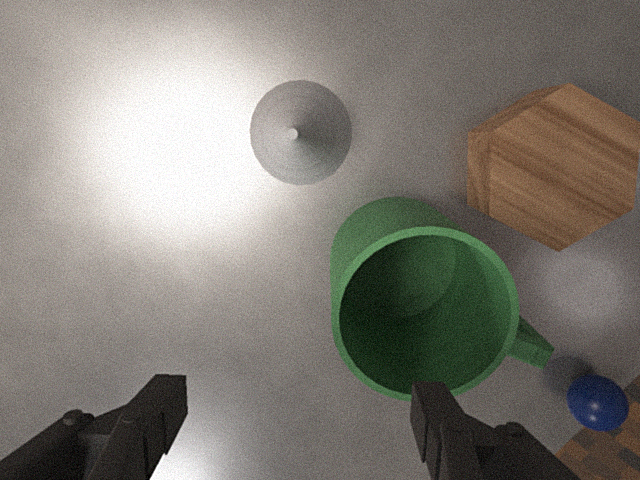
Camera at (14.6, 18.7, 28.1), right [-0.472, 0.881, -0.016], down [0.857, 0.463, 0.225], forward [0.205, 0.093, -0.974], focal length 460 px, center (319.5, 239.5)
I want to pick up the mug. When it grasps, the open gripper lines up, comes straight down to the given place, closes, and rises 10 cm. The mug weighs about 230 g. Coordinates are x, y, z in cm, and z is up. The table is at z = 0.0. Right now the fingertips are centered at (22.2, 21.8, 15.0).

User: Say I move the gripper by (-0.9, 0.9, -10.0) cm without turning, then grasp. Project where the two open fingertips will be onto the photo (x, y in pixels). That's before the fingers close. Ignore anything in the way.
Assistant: (265, 283) and (400, 286)

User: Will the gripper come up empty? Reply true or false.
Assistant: false

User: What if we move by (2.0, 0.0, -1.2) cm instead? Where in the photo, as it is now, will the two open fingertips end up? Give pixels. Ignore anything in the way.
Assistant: (173, 420) and (375, 426)

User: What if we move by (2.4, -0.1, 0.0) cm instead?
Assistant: (154, 451) and (370, 457)

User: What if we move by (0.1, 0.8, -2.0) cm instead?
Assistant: (223, 376) and (419, 381)

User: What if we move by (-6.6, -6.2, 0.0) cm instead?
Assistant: (80, 108) and (337, 114)

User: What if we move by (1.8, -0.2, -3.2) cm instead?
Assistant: (188, 383) and (369, 388)

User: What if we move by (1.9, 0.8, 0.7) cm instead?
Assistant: (179, 464) and (406, 471)
